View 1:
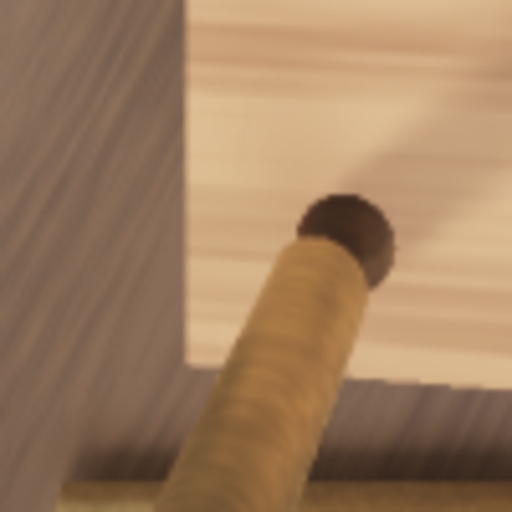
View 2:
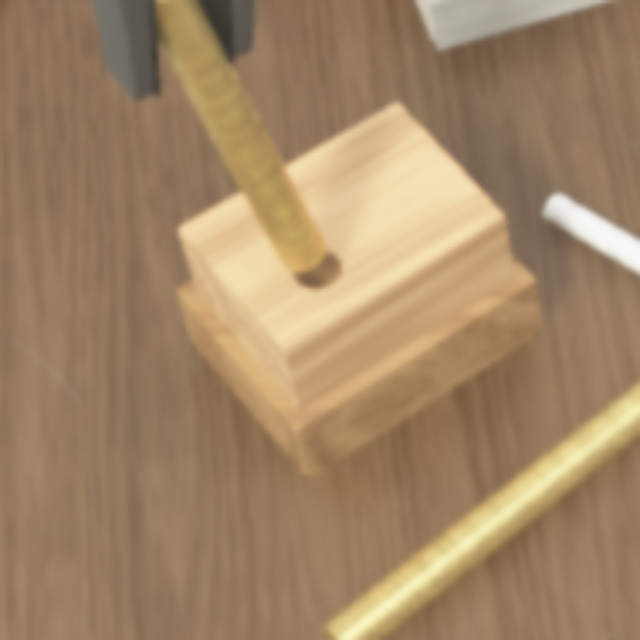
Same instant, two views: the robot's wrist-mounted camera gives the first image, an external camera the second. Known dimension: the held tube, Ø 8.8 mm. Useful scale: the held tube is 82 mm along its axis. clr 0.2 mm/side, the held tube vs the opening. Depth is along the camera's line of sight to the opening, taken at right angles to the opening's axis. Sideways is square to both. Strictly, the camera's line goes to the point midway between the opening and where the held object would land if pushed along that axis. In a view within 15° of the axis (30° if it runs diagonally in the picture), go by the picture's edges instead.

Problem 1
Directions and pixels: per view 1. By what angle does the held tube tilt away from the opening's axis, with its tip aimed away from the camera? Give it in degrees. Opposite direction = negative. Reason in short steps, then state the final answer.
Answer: Tip at (318, 290)
20 mm back along its center line: (263, 421)
If it were straight, that would be at (299, 440)
The difference has a component of 9.6 px toward the camera
At about 13.54 px/mm, that's 9.6 / 13.54 = 0.7 mm
Its rear end leans asin(0.7 / 20) = 2° that way, so its tip points away from the camera
Answer: 2
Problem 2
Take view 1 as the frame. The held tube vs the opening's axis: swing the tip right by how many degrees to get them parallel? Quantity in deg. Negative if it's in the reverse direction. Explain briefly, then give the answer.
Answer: Tip at (318, 290)
20 mm back along its center line: (263, 421)
If it were straight, that would be at (299, 440)
The difference has a component of 38.6 px left
At about 13.39 px/mm, that's 38.6 / 13.39 = 2.9 mm
Its rear end leans asin(2.9 / 20) = 8° that way, so its tip points right
Answer: -8
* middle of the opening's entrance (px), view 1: (345, 244)
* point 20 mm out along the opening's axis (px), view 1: (331, 380)
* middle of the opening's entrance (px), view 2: (317, 269)
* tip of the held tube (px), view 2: (303, 252)
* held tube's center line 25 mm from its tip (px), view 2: (262, 176)
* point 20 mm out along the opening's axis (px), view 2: (302, 206)
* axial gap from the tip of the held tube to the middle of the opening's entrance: 7.5 mm
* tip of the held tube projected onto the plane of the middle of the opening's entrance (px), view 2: (308, 275)
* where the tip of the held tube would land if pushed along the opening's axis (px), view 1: (324, 243)
